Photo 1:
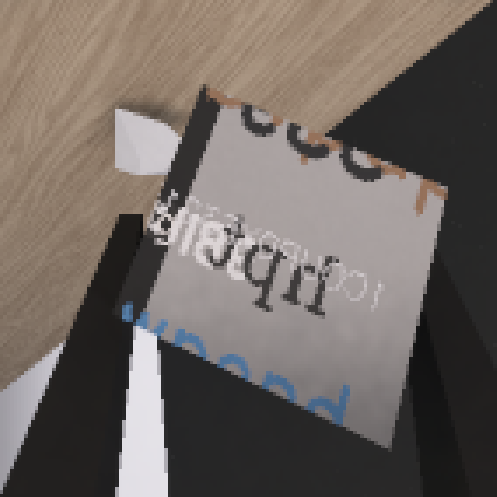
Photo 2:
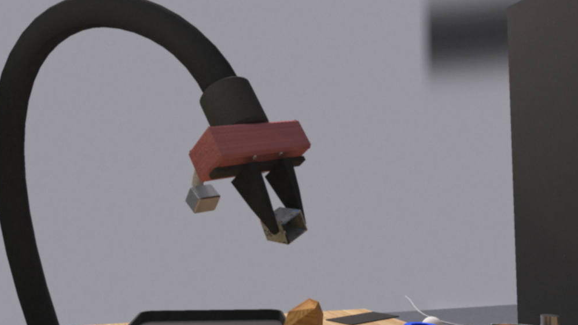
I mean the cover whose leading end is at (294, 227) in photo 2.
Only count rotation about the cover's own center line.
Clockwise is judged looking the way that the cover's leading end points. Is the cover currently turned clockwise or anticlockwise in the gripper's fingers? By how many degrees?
Clockwise, 19.6°
